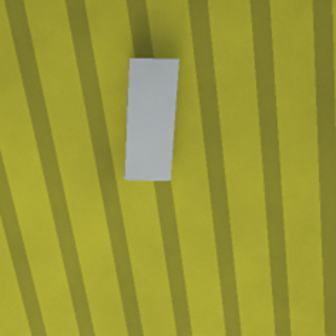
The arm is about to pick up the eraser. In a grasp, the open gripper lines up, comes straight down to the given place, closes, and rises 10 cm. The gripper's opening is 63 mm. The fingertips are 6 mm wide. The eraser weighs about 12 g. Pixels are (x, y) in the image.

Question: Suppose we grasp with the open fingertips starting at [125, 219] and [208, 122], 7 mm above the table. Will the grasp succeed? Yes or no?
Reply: No
